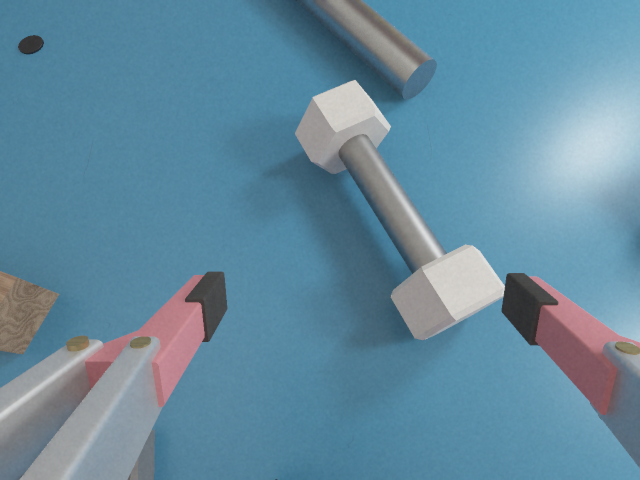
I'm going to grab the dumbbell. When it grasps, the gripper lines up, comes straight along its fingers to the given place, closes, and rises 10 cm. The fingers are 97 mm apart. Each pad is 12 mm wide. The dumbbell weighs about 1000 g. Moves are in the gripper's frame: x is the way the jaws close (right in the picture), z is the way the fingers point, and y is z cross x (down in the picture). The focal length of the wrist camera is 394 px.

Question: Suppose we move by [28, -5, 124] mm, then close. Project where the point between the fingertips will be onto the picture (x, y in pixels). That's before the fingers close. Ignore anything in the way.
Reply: [393, 203]

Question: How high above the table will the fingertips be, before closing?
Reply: 27 mm

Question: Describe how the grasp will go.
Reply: It slips out of the fingers as they lift.

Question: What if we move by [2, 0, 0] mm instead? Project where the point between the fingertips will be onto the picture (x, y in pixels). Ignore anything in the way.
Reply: [369, 291]

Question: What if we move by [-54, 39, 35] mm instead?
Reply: [241, 334]

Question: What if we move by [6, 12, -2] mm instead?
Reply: [379, 325]
